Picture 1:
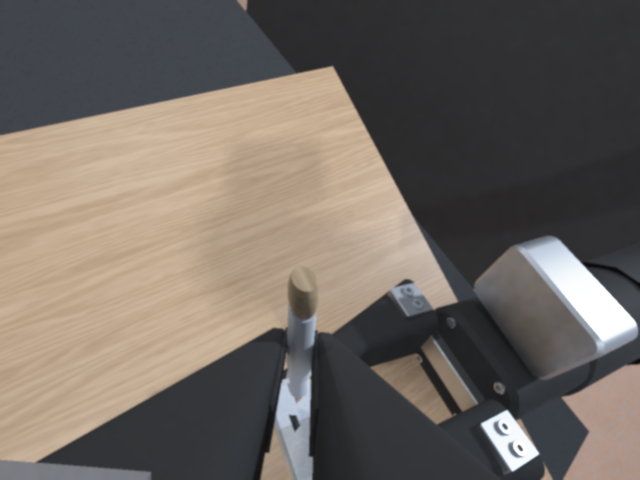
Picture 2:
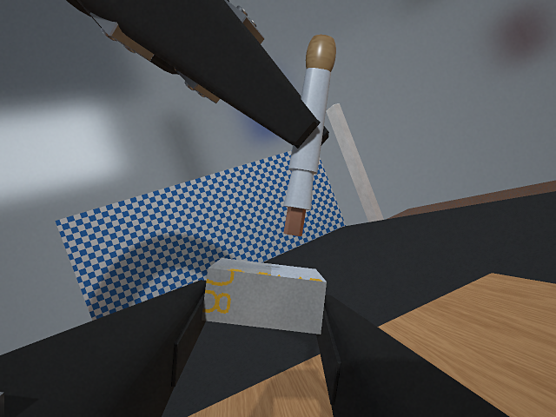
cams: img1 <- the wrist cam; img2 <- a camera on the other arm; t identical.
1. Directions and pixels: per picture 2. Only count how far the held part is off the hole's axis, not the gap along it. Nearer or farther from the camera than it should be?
nearer
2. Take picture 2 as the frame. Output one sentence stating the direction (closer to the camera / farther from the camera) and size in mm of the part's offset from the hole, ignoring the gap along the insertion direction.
The part is 2.2 mm closer to the camera.
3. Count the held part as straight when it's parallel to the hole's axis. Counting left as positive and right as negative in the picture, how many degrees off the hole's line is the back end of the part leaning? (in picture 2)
-2°
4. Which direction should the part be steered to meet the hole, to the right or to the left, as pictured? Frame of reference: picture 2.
It should be steered to the left.
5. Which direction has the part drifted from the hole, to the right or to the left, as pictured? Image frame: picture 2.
It has drifted to the right.
